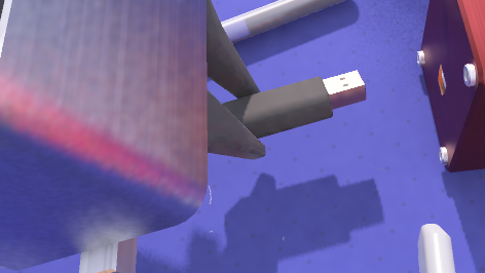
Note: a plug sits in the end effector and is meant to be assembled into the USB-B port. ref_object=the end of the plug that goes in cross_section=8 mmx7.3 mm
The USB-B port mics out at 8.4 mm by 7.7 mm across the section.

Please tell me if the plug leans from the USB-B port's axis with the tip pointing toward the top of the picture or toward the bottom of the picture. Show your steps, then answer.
Tip at (362, 86)
30 mm back along its center line: (271, 111)
If it were straight, that would be at (268, 96)
The difference has a component of 16.0 px toward the bottom of the picture
At about 3.17 px/mm, that's 16.0 / 3.17 = 5.0 mm
Its back end leans asin(5.0 / 30) = 10° that way, so its tip points toward the top of the picture
=> up
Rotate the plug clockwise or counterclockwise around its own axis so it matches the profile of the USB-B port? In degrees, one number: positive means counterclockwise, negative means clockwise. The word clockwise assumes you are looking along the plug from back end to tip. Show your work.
Across its tip, its midline runs from (361, 77) to (363, 94)
Matched to the USB-B port, that would run from (362, 79) to (362, 92)
So it's rolled about 19° counterclockwise
=> -19
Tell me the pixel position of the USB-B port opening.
(441, 81)
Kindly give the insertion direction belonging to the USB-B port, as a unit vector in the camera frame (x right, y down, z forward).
[0.99, -0.11, 0.06]
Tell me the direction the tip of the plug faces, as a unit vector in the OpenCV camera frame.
[0.95, -0.28, 0.12]
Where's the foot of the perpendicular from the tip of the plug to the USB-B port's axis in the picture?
(363, 89)
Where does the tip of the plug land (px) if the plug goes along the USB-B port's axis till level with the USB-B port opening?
(440, 77)
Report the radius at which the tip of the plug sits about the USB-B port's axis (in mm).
1.4 mm
